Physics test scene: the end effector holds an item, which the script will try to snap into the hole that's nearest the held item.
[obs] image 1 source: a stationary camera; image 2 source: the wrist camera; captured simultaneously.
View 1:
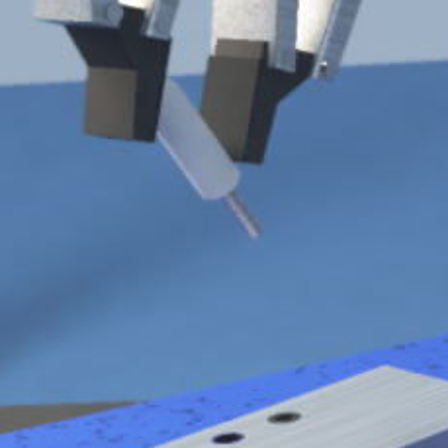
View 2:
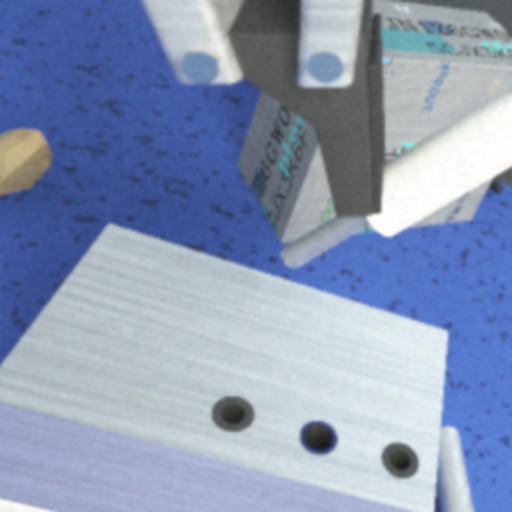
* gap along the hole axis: 0.0458 m
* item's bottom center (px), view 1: (256, 233)
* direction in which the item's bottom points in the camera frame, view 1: [0.43, 0.71, 0.56]

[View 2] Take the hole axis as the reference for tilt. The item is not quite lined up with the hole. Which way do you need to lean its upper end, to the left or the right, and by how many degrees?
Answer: To the left, 34°

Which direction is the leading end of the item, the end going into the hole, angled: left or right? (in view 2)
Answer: left
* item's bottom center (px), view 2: (287, 259)
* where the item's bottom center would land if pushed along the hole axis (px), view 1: (274, 412)
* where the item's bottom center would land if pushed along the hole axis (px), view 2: (218, 434)

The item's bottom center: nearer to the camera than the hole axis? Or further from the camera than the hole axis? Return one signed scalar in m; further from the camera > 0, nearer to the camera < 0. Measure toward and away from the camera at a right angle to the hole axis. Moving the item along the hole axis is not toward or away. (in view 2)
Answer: -0.0053

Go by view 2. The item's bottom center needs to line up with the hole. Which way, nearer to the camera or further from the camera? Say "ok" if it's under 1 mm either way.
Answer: further
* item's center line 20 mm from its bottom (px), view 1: (216, 177)

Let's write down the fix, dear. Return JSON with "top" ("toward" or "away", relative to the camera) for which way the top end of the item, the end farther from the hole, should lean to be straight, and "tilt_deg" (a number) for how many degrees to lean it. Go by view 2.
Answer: {"top": "toward", "tilt_deg": 5}

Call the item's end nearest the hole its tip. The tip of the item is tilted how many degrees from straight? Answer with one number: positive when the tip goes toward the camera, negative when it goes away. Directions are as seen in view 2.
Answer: +5°
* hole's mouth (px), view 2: (233, 413)
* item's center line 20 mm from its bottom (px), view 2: (386, 200)
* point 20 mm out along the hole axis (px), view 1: (276, 339)
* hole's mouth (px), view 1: (284, 418)
